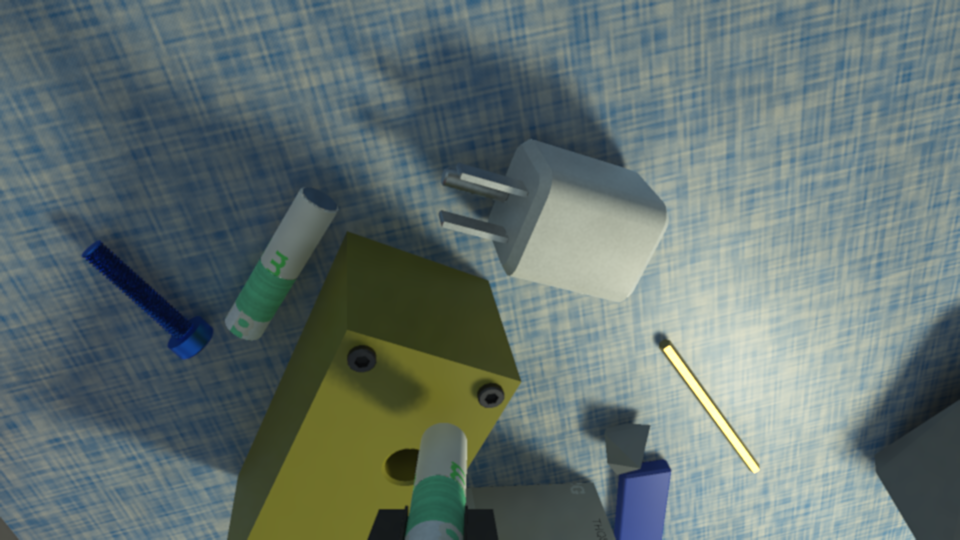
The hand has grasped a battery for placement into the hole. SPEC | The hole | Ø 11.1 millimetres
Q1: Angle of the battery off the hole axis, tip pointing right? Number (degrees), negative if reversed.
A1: 8
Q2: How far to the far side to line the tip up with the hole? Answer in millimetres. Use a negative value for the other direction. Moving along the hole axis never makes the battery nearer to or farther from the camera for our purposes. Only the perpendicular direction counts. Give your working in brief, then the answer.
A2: Tip at (444, 443), hole at (407, 467)
Gap along the axis ≈ 7.3 mm
Pushed straight in, it lands at (440, 420)
Its miss has a component of 41.0 px to the near side
Scale that way ≈ 3.07 px/mm
Offset = 41.0 / 3.07 = 13.4 mm
Answer: 13.4
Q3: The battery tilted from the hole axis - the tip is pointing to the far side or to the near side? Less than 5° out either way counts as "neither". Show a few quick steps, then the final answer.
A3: If it were straight, the battery would be seen about 45° from end-on
It's seen about 29° from end-on
Its back end leans 45 - 29 = 16° to the near side, so its tip points to the far side
Answer: far side
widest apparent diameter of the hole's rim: 46 px
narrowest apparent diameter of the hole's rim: 32 px
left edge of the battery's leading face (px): (422, 445)
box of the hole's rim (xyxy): [384, 450, 430, 483]
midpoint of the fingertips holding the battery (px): (436, 532)
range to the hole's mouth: 18.1 cm
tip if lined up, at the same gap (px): (410, 490)
